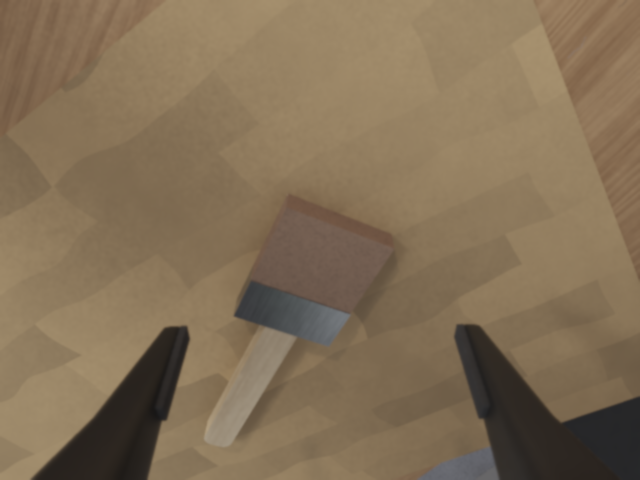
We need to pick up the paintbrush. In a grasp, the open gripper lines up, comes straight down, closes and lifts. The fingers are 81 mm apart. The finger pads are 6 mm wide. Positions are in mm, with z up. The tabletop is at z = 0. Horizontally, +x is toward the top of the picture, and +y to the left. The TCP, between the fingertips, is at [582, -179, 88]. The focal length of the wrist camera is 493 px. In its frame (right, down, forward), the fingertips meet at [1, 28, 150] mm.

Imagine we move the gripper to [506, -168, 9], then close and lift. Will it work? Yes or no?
Yes
